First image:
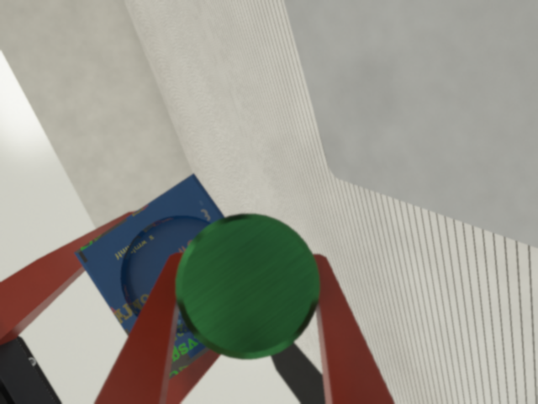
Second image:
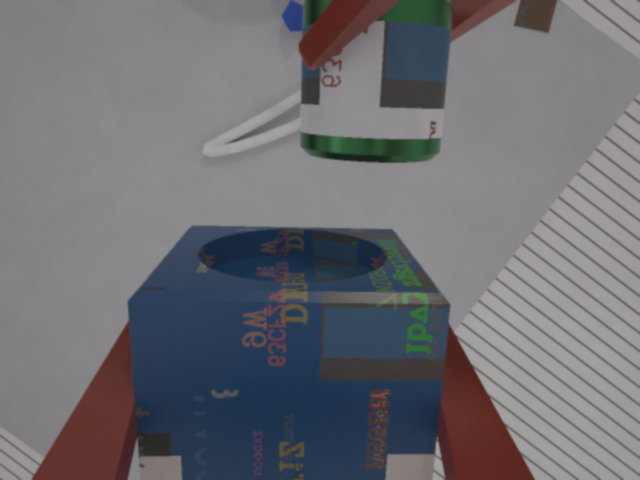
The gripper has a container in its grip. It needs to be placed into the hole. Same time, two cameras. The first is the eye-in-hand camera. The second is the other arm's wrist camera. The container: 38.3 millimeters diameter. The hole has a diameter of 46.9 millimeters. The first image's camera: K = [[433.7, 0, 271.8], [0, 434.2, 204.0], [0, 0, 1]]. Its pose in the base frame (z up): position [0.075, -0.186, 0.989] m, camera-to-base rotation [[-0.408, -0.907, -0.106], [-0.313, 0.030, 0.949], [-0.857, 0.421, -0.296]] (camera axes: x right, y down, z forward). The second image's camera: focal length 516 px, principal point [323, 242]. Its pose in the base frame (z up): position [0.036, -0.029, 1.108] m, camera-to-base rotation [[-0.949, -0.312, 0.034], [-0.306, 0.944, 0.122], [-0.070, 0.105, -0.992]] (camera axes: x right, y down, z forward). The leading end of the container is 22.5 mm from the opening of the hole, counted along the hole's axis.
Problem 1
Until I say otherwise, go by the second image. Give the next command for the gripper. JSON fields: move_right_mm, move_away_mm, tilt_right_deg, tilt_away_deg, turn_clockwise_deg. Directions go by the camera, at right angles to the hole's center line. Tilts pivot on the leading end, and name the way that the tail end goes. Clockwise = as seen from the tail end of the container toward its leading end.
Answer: {"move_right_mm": -18.9, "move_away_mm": -20.4, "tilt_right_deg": 0, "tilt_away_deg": 0, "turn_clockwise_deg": 0}
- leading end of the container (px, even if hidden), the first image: [248, 285]
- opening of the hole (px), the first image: [180, 272]
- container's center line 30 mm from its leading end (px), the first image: [248, 284]
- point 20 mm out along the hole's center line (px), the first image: [171, 270]
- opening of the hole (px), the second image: [293, 251]
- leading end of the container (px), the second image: [369, 155]
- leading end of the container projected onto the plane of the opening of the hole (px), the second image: [364, 234]
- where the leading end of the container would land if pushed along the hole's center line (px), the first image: [248, 286]
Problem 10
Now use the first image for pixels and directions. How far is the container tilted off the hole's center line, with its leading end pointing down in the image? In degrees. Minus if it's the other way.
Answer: 0
